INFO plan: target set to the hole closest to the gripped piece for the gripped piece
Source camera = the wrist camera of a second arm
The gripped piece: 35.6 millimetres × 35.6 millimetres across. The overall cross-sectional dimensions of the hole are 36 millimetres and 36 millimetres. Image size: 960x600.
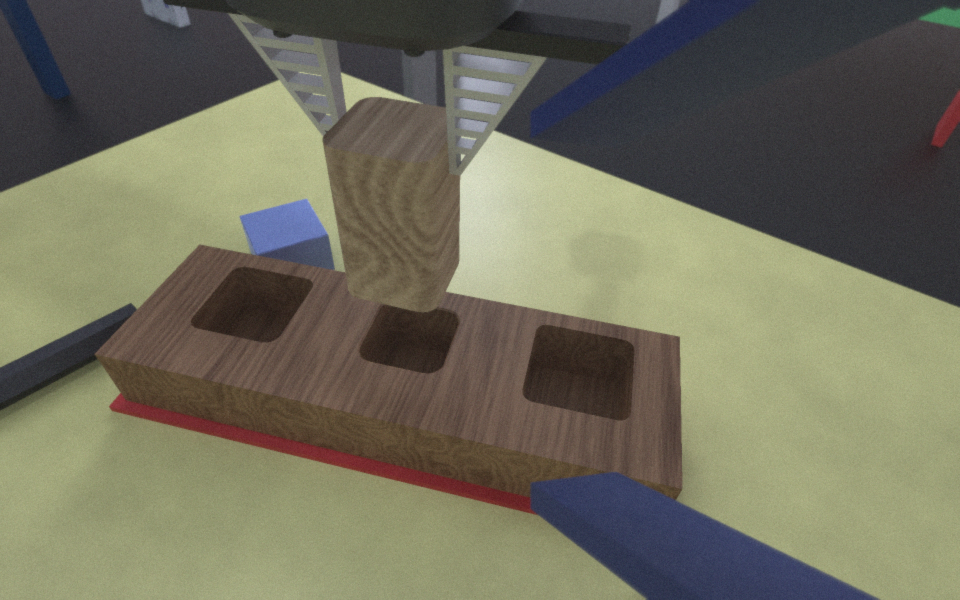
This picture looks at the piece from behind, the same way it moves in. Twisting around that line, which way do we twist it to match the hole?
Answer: Counterclockwise.
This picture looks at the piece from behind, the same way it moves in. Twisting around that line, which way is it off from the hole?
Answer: Clockwise.
